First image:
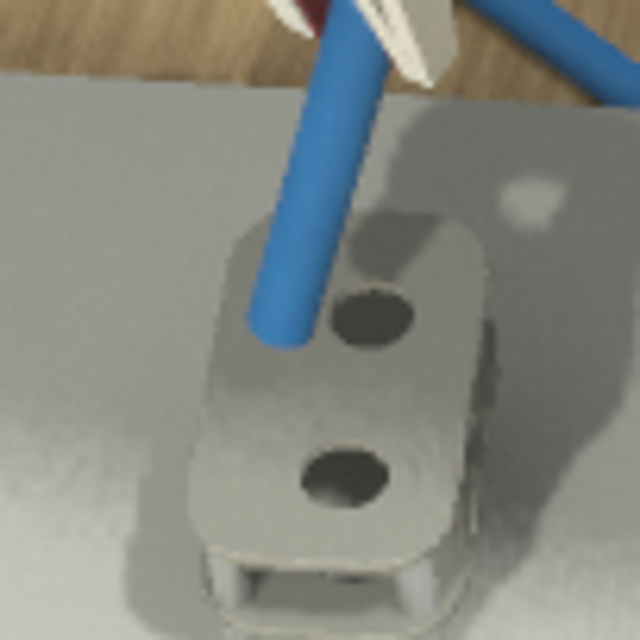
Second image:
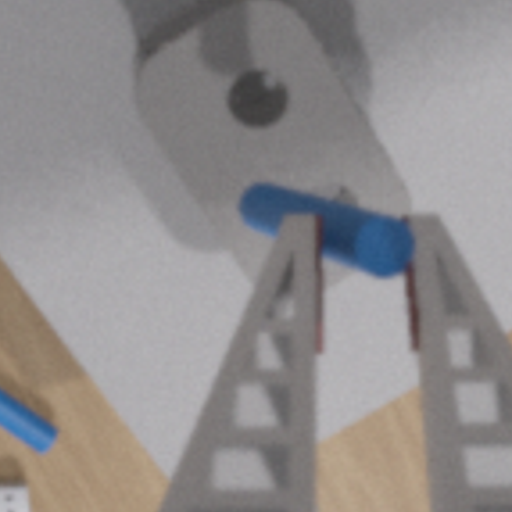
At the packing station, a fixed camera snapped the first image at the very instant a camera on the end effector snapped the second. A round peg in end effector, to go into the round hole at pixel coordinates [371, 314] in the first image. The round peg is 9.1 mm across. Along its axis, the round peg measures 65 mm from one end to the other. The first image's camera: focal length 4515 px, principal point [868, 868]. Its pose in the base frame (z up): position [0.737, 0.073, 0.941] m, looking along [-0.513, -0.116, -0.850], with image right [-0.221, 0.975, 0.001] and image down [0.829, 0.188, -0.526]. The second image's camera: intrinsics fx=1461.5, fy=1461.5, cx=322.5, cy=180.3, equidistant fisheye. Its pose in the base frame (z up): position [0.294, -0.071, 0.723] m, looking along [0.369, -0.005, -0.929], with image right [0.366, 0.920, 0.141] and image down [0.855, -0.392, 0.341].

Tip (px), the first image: [280, 323]
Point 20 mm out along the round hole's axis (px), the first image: [357, 218]
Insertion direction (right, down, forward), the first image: [0.00, 0.53, 0.85]
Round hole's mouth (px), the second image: [258, 99]
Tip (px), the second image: [262, 206]
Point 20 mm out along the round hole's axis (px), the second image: [269, 132]
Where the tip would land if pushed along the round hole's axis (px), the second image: [254, 180]
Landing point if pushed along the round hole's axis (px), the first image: [291, 389]

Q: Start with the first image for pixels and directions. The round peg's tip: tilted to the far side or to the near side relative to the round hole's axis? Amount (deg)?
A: 4° to the near side

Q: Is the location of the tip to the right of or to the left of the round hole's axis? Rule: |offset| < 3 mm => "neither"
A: Left

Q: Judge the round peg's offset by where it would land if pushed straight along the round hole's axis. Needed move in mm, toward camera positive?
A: -10.7 mm

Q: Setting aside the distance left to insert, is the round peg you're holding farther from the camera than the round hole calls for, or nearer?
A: Nearer
